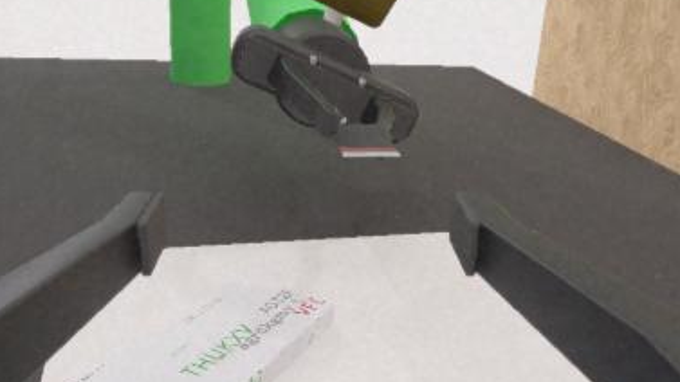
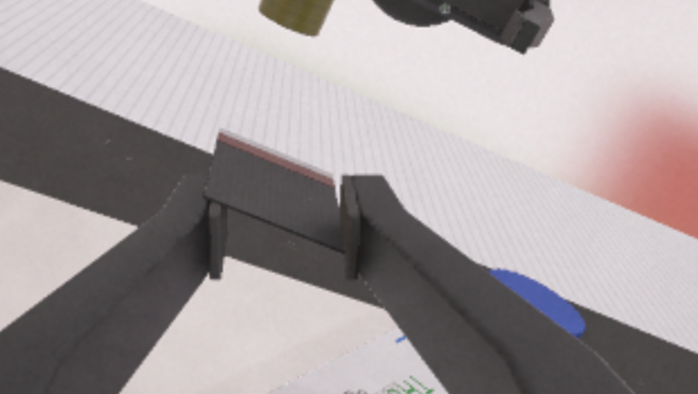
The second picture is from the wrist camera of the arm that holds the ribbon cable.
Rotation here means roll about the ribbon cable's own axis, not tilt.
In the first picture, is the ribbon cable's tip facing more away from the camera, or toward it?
toward
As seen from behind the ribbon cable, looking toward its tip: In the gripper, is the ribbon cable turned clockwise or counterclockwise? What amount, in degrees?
clockwise, 23°
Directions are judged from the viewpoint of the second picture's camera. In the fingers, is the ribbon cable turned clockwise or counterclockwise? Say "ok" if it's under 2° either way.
clockwise
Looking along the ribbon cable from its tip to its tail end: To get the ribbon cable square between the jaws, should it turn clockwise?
yes
